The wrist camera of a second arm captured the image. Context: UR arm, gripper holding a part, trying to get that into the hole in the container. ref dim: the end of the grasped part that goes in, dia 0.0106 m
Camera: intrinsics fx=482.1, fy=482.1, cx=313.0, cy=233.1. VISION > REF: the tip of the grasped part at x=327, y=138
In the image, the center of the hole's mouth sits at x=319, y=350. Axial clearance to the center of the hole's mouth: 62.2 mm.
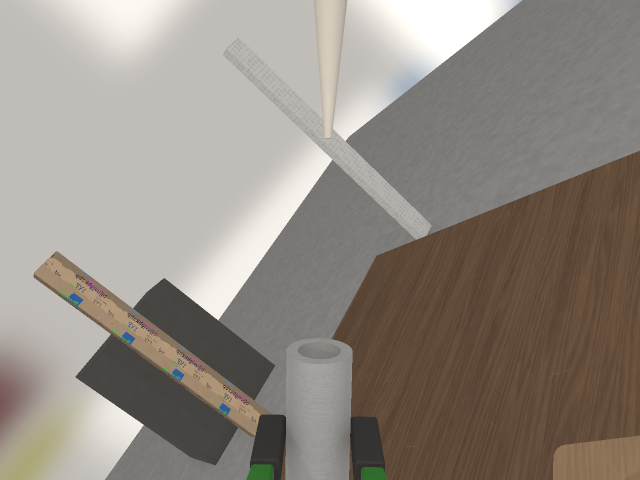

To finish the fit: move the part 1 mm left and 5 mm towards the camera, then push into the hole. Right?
Yes. It's already straight, so go ahead.

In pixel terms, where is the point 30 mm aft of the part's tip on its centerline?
x=330, y=28

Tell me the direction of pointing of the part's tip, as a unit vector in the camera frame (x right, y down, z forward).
[-0.01, 0.99, 0.15]

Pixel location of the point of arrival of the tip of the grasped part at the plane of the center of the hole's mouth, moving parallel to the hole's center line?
x=324, y=344

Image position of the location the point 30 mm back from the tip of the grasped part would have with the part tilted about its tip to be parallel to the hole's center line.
x=330, y=28

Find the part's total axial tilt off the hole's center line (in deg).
0°
